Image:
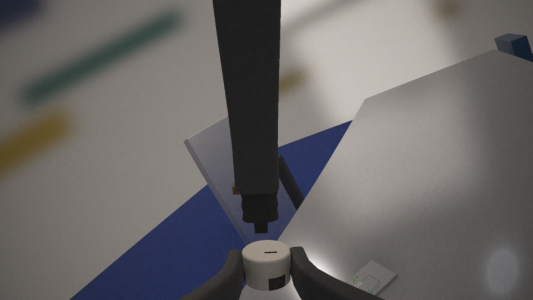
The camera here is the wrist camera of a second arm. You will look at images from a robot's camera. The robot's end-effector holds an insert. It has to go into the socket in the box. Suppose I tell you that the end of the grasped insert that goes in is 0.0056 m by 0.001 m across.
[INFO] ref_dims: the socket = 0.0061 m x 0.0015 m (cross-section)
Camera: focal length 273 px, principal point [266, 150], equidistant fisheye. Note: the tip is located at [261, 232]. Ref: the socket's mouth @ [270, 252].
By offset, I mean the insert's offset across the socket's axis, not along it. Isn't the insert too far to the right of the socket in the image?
No

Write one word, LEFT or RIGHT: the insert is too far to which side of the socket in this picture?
LEFT

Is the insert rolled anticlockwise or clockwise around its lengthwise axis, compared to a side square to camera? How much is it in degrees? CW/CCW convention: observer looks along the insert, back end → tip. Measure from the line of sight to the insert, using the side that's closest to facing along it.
Unclear from this view: somewhere between 22.0 degrees clockwise and 14.0 degrees anticlockwise. I'd look again from closer, or from another side.

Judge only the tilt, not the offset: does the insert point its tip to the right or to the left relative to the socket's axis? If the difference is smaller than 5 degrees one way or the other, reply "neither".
neither

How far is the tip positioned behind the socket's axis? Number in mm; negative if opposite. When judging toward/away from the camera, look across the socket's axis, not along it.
-8.6

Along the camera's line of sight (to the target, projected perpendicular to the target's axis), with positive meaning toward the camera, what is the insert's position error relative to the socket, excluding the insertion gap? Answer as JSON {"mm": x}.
{"mm": 8.6}

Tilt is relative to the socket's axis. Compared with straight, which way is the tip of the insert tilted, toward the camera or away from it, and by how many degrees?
Away from the camera, 7.2°

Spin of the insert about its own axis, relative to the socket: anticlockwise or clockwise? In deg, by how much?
Can't tell exactly from this view: somewhere between 8.0 degrees clockwise and 28.0 degrees anticlockwise. I'd look again from closer, or from another side.

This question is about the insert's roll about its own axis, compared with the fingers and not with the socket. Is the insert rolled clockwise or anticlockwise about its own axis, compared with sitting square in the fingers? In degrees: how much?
Hard to tell from this view: probably between 25.0 degrees clockwise and 10.0 degrees anticlockwise. A closer look or another angle would help.

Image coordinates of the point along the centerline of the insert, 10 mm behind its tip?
[260, 212]

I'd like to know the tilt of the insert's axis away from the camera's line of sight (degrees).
58.3

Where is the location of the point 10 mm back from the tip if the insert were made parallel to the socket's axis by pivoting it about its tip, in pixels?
[260, 210]

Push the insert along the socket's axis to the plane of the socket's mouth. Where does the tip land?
[262, 261]
